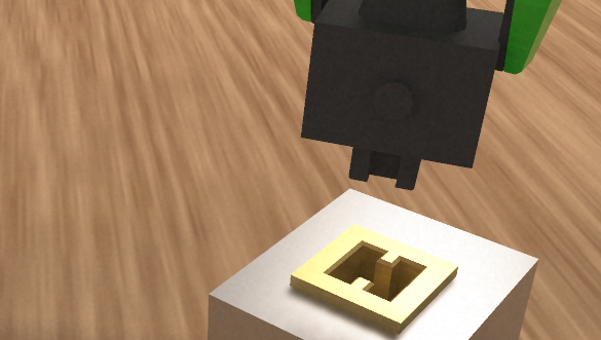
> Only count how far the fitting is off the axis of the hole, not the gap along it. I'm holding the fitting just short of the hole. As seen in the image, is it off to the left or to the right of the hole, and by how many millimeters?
To the left, 1.0 mm
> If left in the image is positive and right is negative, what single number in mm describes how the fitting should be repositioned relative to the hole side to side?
-1.0 mm
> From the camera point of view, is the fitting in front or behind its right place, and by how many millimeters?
Behind, 4.3 mm
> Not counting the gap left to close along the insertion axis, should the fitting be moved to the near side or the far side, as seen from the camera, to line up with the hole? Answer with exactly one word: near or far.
near
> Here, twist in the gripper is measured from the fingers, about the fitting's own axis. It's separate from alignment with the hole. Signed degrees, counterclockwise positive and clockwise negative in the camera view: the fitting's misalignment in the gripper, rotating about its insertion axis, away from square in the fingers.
16°
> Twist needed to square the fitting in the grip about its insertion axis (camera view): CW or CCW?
CW
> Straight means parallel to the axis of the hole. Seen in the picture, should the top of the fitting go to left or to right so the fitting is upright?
left
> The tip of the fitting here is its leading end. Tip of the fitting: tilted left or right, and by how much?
Left by 2°
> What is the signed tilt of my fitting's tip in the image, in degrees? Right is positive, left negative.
-2°
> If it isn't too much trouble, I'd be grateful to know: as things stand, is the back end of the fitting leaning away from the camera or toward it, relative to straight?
Away
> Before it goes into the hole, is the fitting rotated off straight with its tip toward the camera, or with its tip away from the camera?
It's rotated with its tip toward the camera.
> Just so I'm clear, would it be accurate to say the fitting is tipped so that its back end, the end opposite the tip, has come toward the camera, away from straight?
No
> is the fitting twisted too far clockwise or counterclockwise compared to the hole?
counterclockwise
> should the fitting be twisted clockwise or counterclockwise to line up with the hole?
clockwise
